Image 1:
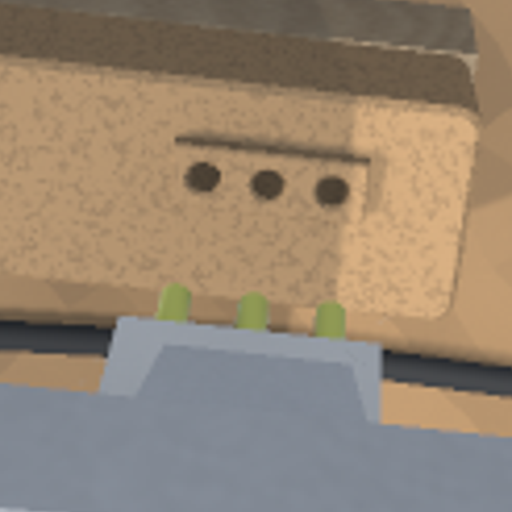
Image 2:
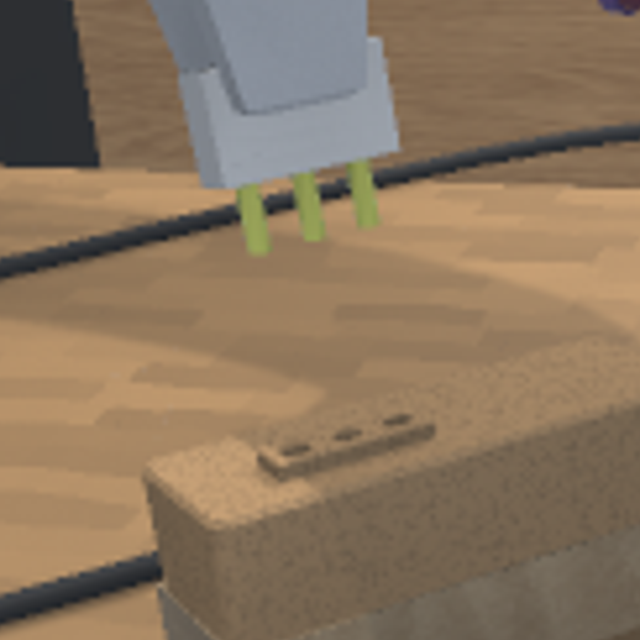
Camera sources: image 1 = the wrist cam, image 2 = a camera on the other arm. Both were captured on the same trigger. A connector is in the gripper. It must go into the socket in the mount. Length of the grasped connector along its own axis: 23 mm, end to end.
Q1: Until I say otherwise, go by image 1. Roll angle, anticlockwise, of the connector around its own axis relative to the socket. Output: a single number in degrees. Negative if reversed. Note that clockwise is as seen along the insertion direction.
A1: 0
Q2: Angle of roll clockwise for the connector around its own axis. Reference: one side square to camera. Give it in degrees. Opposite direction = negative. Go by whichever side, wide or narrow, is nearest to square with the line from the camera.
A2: -1
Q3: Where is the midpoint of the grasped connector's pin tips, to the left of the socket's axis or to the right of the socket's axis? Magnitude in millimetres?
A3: 0 mm
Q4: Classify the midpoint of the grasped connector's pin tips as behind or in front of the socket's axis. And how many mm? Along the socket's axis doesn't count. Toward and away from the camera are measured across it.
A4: 0 mm
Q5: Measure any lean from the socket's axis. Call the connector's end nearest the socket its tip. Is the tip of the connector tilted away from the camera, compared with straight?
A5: No
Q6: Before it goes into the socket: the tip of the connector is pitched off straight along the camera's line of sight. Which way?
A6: Toward the lens
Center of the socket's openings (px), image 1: [268, 186]
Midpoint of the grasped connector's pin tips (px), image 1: [254, 304]
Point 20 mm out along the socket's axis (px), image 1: [256, 267]
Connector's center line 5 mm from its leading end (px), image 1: [249, 336]
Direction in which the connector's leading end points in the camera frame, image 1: [0.01, -0.45, 0.89]
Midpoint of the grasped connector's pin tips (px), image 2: [315, 239]
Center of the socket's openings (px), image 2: [345, 434]
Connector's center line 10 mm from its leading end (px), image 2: [300, 162]
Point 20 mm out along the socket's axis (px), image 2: [325, 295]
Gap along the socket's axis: 28 mm
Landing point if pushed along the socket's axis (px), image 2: [344, 435]
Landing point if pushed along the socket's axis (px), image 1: [271, 185]
